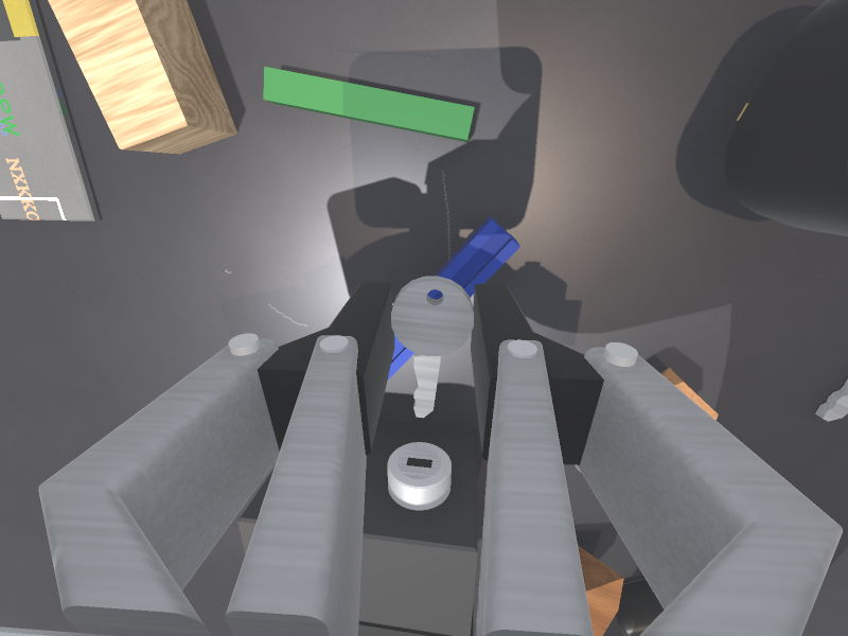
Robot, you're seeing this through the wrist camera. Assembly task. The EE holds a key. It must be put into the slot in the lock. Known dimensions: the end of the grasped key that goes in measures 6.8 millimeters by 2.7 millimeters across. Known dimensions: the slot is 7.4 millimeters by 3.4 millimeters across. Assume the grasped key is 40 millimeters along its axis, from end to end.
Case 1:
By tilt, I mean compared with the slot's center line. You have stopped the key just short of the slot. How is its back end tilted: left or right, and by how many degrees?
Right, 5°
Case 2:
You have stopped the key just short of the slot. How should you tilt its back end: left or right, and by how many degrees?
Left, 5°
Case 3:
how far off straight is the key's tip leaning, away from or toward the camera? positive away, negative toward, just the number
+5°
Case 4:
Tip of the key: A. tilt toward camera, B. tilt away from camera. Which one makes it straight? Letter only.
A
